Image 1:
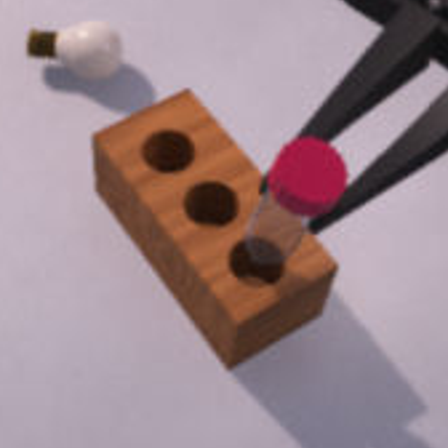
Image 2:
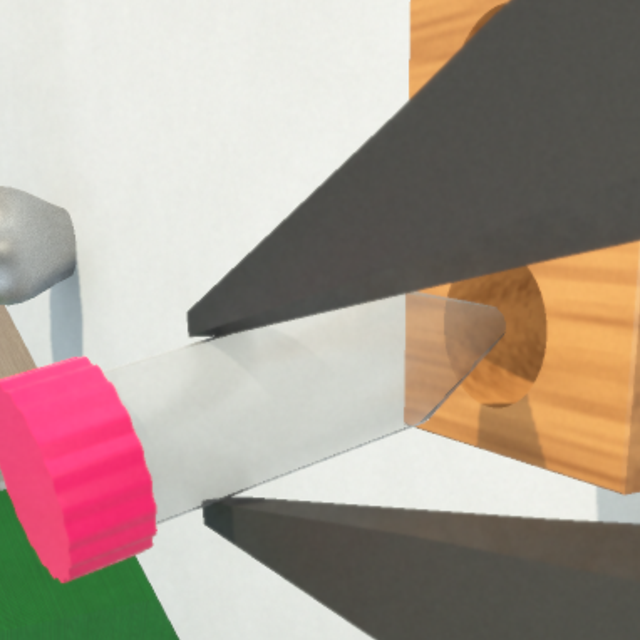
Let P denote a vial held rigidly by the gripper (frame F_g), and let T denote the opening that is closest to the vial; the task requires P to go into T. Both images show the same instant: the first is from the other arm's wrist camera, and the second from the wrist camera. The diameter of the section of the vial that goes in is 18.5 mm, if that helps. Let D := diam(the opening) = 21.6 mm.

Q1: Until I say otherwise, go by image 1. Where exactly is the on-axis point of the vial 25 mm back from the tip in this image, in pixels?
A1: (276, 228)
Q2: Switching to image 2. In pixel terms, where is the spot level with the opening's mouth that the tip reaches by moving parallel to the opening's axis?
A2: (497, 322)
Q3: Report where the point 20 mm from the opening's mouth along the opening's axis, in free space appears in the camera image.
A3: (366, 342)
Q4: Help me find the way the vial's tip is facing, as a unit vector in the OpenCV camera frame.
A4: [0.86, -0.33, 0.39]
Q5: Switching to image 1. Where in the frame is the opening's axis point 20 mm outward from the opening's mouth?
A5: (263, 232)
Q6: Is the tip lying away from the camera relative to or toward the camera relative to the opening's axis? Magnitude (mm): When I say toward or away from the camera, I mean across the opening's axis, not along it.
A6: 1.4 mm away
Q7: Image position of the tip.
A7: (258, 257)
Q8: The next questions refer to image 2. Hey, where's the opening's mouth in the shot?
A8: (491, 329)
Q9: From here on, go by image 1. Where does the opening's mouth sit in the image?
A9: (257, 261)
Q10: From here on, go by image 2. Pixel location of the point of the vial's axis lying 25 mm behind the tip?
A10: (341, 375)
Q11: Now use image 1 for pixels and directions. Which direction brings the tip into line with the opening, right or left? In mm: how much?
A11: 0.0 mm
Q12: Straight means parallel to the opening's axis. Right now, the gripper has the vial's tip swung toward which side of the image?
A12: Left
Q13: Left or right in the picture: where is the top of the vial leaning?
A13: Right
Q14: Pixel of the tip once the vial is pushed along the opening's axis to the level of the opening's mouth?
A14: (258, 258)
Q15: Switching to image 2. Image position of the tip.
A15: (493, 323)
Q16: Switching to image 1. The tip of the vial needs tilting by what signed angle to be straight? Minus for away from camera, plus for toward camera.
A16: +5°
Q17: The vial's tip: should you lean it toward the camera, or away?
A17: toward
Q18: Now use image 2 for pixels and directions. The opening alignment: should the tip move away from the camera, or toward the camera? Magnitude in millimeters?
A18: 1.2 mm away
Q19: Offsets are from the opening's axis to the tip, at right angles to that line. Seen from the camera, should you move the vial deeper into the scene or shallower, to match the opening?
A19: Deeper
